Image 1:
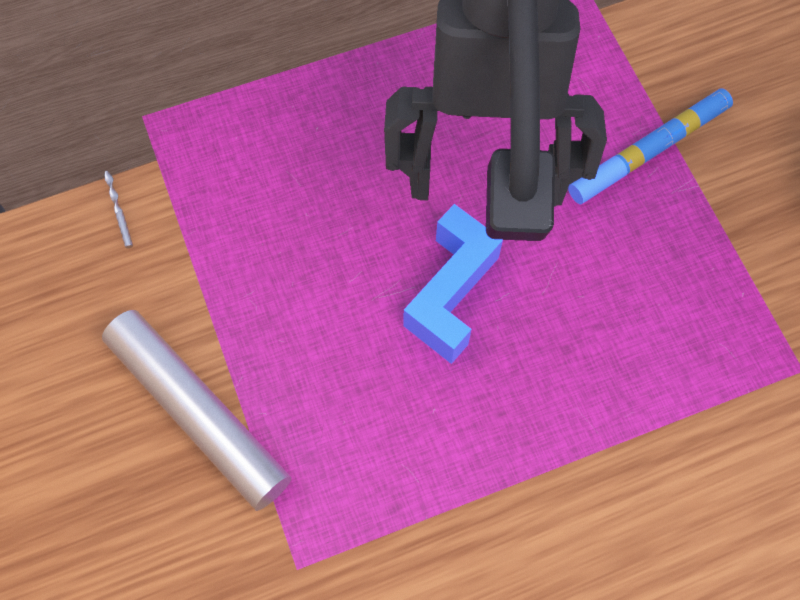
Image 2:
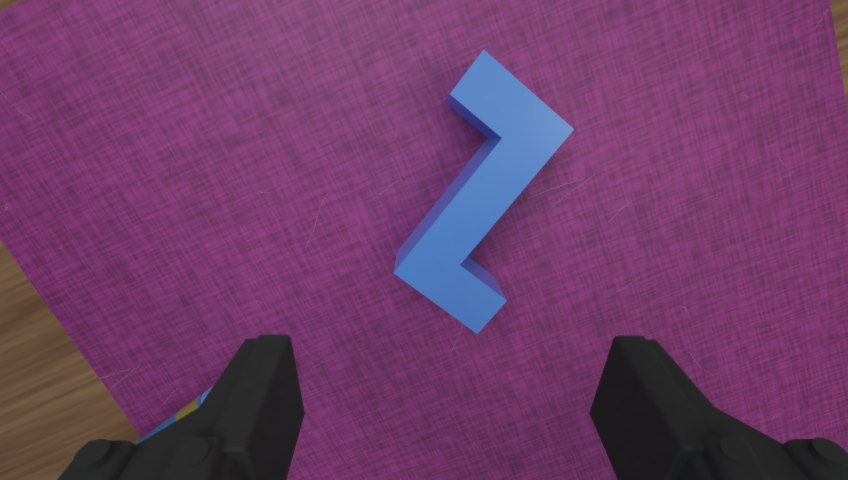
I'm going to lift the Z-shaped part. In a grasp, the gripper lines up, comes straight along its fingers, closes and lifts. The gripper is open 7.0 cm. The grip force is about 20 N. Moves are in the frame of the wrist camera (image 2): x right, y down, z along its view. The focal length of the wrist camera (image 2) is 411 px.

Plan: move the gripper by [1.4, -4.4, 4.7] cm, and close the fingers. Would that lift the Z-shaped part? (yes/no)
no

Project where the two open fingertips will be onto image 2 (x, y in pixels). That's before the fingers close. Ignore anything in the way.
[382, 203] and [583, 205]
